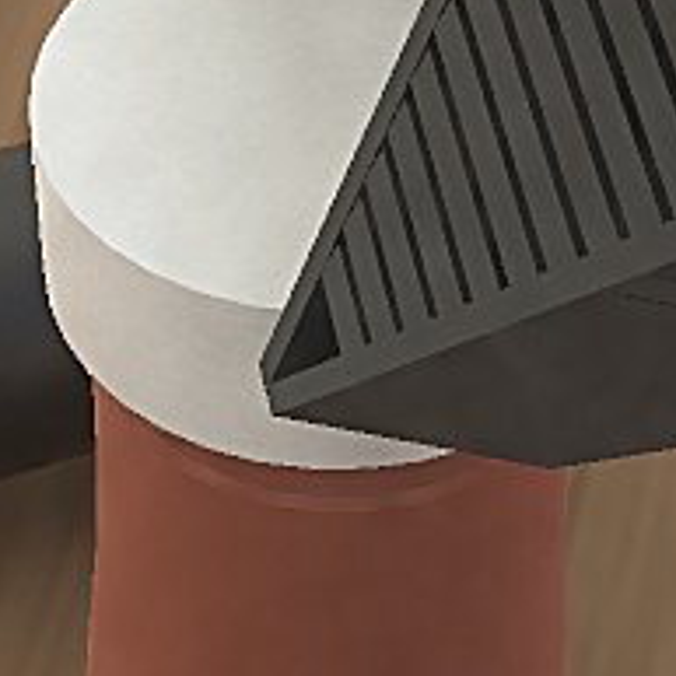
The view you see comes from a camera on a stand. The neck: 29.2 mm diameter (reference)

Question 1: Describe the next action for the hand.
It's lined up and straight, so guide it straight on.

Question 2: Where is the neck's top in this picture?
[336, 316]

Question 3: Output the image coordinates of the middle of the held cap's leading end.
[339, 251]

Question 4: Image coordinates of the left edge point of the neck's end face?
[101, 309]

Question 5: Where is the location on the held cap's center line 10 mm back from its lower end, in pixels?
[337, 125]

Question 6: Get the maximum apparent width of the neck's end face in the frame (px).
471

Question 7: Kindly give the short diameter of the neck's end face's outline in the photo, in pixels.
345

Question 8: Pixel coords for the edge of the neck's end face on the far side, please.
[341, 150]

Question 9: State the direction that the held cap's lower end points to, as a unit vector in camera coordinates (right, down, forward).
[0.02, 0.71, 0.71]

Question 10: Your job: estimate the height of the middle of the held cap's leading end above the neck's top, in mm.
5.8

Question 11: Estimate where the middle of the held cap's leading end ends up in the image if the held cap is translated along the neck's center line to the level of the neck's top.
[337, 319]

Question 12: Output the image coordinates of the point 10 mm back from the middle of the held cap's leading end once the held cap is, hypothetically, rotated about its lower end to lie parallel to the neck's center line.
[342, 128]
